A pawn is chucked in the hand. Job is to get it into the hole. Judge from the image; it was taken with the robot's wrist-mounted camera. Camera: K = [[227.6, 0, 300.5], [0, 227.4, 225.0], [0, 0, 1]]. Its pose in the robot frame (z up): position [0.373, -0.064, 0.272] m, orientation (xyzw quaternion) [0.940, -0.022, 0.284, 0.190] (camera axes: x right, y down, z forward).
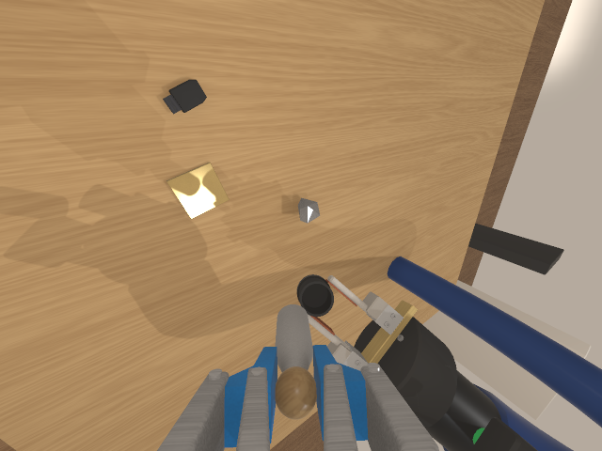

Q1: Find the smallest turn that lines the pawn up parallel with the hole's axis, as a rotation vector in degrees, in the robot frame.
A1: [-15, -3, -8]
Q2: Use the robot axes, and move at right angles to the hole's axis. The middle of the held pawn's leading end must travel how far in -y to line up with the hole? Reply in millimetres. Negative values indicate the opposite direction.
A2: -10.7
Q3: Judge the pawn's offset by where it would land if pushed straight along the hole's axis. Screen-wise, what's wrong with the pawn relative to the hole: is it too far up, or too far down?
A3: It's too far down on the screen.
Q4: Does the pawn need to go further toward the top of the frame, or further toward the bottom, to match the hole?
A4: Further toward the top
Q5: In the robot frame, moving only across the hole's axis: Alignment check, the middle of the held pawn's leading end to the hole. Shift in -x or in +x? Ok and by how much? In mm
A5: +x, 16.5 mm
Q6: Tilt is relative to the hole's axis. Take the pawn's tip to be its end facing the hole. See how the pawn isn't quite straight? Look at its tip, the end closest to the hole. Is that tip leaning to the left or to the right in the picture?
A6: Left
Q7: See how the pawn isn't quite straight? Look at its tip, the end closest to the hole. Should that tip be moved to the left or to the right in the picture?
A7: Right
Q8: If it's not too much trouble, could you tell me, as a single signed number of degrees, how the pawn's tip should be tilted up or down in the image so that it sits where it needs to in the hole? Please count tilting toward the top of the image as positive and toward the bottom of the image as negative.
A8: -17°
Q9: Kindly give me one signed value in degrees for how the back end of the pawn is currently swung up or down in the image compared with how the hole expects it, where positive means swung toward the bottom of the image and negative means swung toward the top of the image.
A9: +17°
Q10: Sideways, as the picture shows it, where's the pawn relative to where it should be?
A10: Too far left
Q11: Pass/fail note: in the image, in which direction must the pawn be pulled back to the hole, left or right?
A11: Right
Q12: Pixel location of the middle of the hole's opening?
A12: (316, 298)
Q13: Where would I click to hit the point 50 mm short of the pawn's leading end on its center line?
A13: (295, 383)
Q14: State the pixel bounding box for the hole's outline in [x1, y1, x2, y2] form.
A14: [301, 283, 331, 314]
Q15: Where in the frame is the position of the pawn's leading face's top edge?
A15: (292, 304)
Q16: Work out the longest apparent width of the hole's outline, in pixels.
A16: 31 px
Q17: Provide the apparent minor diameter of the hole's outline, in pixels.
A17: 30 px
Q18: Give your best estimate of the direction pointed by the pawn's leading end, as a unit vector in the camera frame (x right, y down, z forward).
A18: [-0.06, -0.19, 0.98]
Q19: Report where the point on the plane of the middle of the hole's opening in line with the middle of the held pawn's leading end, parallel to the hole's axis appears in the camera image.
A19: (292, 315)
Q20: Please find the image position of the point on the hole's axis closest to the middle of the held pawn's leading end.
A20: (317, 300)
